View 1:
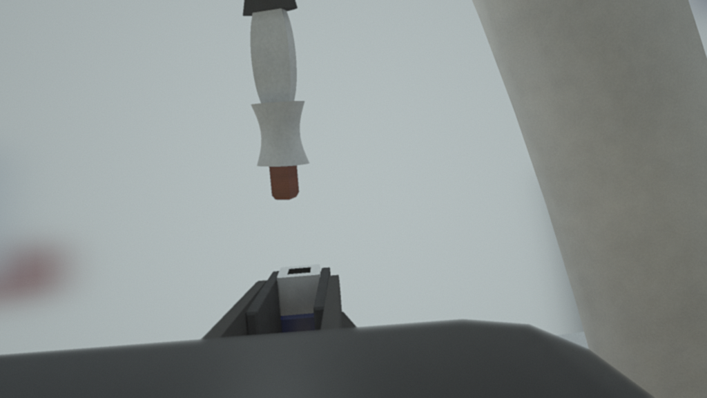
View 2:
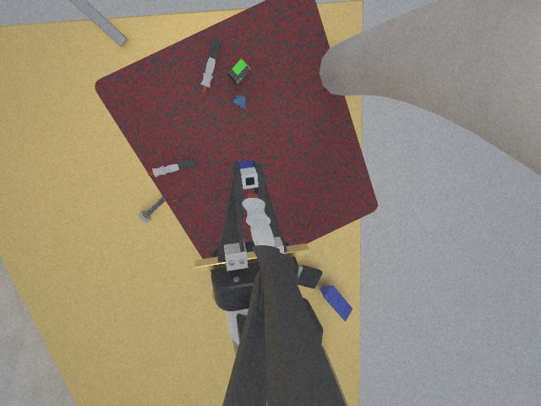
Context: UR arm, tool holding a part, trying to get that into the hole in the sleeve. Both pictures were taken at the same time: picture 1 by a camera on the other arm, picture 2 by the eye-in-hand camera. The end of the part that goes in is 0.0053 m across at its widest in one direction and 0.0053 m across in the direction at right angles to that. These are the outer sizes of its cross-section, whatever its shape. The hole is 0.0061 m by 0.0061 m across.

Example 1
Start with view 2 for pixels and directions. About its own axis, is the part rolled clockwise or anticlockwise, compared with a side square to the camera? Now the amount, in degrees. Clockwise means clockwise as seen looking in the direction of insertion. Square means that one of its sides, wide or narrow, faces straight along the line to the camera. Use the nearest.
Can't tell exactly from this view: probably between 45 degrees clockwise and 10 degrees clockwise. A closer look or another angle would help.

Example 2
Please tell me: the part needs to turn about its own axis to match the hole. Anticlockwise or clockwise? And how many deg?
Unclear from this view: somewhere between 2 degrees anticlockwise and 36 degrees anticlockwise. A closer look or another angle would help.

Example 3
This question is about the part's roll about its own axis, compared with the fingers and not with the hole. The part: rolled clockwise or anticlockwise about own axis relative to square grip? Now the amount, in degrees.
Can't tell exactly from this view: somewhere between 8 degrees clockwise and 27 degrees anticlockwise. A closer look or another angle would help.

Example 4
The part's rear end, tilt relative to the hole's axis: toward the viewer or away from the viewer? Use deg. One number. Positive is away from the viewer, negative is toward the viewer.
5
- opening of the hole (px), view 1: (299, 270)
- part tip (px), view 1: (286, 198)
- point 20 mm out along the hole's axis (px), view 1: (293, 196)
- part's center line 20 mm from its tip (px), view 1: (279, 121)
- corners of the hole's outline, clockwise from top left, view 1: (288, 268), (311, 266), (310, 272), (287, 274)
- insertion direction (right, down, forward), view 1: [0.07, 0.99, 0.10]
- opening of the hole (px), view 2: (250, 181)
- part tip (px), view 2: (251, 195)
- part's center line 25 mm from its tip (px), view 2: (258, 221)
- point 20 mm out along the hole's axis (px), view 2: (254, 195)
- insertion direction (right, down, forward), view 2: [-0.21, -0.52, 0.83]
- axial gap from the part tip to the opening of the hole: 20 mm
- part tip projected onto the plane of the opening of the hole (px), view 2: (247, 181)
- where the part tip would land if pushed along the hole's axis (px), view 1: (292, 271)

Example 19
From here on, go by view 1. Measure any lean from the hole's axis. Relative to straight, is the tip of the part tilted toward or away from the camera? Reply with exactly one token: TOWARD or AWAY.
AWAY

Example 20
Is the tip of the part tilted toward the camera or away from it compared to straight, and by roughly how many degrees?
Away from the camera, 5°
